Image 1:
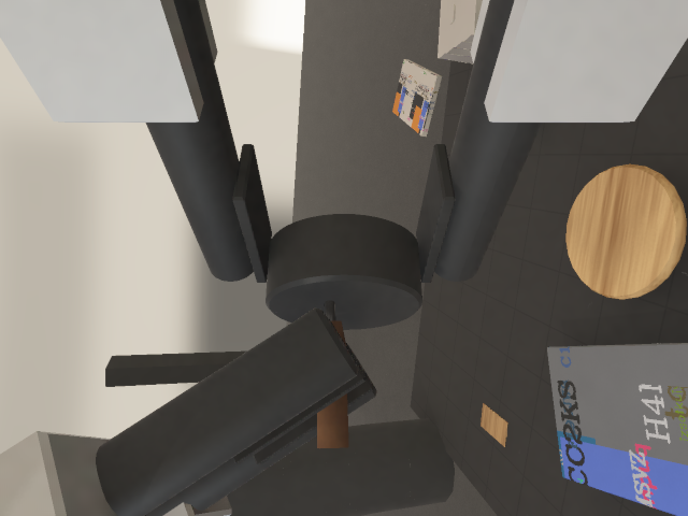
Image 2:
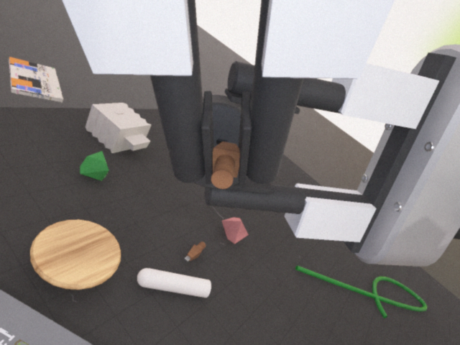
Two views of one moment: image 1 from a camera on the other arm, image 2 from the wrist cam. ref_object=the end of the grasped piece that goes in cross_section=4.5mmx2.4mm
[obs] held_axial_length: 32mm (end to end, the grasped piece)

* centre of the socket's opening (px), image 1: (329, 305)
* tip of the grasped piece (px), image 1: (330, 302)
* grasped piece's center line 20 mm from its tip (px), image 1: (331, 389)
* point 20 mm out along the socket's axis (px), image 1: (328, 389)
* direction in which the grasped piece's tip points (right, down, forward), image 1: [-0.03, -0.93, 0.36]
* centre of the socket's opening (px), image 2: (221, 142)
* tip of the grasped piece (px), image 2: (229, 144)
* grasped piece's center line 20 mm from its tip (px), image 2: (225, 164)
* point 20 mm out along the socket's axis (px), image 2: (221, 161)
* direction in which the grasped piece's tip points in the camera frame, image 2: [0.07, -0.44, 0.89]
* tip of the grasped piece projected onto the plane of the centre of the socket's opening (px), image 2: (229, 144)
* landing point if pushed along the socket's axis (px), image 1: (330, 301)

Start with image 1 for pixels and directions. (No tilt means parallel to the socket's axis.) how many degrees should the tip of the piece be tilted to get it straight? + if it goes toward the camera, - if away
-4°

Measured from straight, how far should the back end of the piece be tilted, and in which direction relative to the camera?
4°, toward the camera

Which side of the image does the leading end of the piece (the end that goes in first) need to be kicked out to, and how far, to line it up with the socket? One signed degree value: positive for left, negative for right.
-2°

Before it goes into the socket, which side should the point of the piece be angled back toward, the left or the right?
It should be angled back toward the right.

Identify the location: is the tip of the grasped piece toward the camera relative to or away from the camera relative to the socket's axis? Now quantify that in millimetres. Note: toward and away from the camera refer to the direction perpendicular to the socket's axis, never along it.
3.1 mm toward

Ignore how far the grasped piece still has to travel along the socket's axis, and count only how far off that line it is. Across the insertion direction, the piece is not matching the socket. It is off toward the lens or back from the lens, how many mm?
Toward the lens, 3.1 mm.

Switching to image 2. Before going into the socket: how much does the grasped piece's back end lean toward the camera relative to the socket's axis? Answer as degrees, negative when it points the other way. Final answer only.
-1
